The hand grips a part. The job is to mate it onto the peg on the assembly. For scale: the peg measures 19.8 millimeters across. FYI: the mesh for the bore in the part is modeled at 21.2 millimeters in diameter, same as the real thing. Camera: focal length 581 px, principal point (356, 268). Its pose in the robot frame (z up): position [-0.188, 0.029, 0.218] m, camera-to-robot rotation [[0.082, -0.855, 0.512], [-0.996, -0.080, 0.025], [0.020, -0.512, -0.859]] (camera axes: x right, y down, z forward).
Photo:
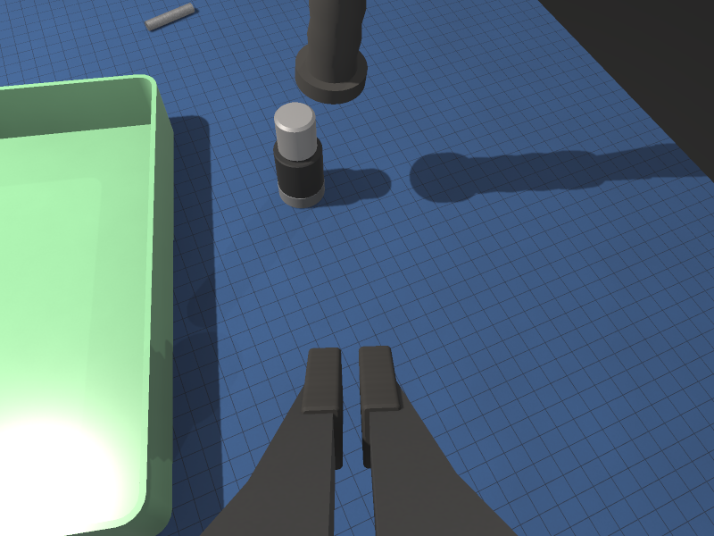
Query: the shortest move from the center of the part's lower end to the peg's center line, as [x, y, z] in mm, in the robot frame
[-3.3, 17.2, 0.0]
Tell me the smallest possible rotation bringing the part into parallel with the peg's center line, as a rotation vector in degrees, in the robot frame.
[-6, 1, 0]
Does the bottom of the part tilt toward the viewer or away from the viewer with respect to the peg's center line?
Away
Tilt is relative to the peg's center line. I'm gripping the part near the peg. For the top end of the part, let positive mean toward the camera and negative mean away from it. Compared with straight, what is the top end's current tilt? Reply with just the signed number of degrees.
2
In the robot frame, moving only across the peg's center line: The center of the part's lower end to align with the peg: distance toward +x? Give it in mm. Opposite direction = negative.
-3.3
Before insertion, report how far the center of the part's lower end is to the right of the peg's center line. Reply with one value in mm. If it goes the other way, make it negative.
17.5
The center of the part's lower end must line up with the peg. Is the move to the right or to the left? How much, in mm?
Left, 17.5 mm
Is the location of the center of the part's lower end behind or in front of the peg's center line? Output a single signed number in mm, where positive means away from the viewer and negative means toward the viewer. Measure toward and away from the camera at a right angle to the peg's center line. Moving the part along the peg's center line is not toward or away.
0.4
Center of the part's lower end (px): (330, 78)
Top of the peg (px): (294, 115)
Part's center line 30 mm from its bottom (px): (335, 21)
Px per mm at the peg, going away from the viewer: 1.5
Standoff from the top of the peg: 20.7 mm
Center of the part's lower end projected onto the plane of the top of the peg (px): (331, 112)
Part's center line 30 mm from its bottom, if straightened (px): (328, 19)
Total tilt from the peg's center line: 6 degrees
